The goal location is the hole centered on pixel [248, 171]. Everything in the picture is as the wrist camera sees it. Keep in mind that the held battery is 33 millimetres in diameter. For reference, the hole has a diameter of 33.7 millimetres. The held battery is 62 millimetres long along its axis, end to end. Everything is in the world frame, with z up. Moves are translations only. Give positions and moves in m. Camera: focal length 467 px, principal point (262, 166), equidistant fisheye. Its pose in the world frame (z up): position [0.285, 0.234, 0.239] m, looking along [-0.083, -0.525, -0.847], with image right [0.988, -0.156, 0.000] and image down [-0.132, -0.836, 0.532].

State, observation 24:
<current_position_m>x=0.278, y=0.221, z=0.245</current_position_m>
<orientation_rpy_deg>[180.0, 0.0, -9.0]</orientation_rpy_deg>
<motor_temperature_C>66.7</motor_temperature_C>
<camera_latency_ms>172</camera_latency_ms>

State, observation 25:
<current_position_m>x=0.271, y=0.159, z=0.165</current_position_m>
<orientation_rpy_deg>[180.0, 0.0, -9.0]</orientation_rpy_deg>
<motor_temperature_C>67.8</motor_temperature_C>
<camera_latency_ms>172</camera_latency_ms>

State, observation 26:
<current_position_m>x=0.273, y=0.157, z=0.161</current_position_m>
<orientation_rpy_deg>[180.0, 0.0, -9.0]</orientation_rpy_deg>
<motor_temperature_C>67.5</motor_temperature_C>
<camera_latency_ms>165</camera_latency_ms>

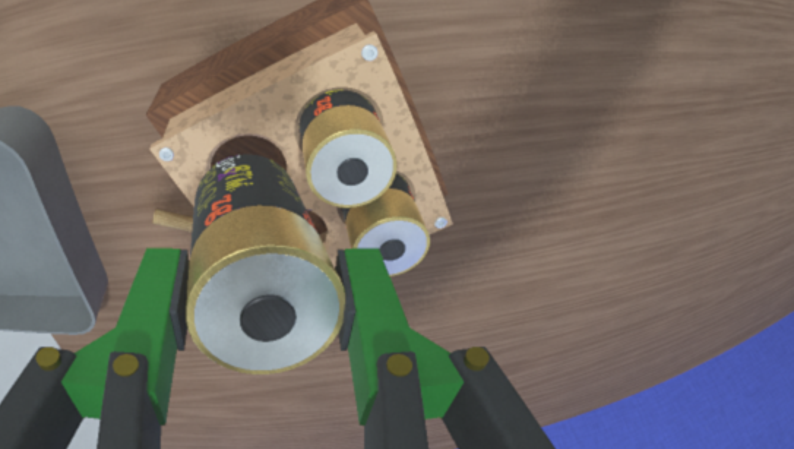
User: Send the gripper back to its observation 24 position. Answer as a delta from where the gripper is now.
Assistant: x=0.005, y=0.064, z=0.084
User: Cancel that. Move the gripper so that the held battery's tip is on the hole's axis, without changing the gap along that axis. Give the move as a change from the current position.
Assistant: x=-0.004, y=-0.020, z=0.000
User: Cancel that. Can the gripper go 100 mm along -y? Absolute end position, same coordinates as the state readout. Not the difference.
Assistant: x=0.273, y=0.057, z=0.161
